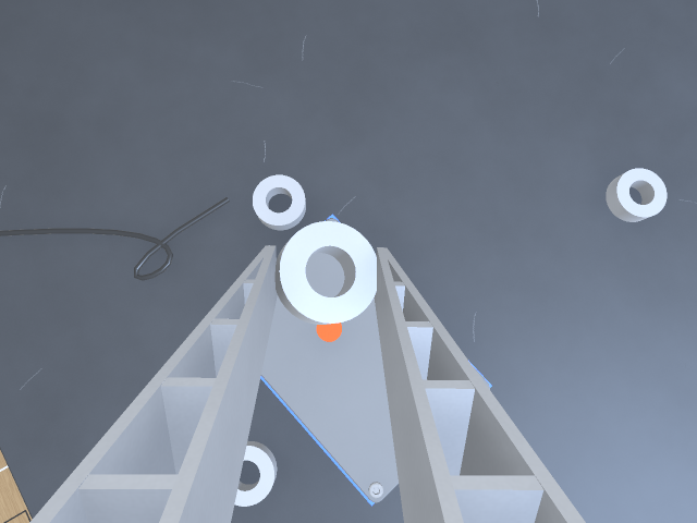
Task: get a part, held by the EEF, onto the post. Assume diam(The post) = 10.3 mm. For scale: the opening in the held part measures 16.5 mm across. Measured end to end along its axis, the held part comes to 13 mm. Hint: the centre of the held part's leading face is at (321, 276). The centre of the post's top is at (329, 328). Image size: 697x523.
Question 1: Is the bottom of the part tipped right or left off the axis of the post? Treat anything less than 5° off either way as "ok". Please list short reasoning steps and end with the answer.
Bottom at (321, 276)
10 mm back along its center line: (328, 272)
If it were straight, that would be at (320, 272)
The difference has a component of 8.0 px right
At about 3.11 px/mm, that's 8.0 / 3.11 = 2.6 mm
Its top leans asin(2.6 / 10) = 15° that way, so its bottom points left
Final answer: left
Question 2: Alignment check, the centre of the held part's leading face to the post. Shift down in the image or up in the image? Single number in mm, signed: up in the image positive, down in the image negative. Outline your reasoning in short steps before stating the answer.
Bottom at (321, 276), post at (329, 328)
Gap along the axis ≈ 30.3 mm
Pushed straight on, it lands at (322, 287)
Its miss has a component of 41.6 px up in the image
Scale that way ≈ 2.49 px/mm
Offset = 41.6 / 2.49 = 16.7 mm
Final answer: -16.7
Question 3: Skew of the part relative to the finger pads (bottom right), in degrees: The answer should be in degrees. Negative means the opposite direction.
-15
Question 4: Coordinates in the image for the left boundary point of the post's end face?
(316, 328)
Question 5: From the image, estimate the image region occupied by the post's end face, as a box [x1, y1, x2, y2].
[316, 315, 342, 341]
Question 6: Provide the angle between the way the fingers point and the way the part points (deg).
37°
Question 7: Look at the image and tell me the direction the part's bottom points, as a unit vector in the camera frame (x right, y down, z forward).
[-0.29, 0.15, 0.95]
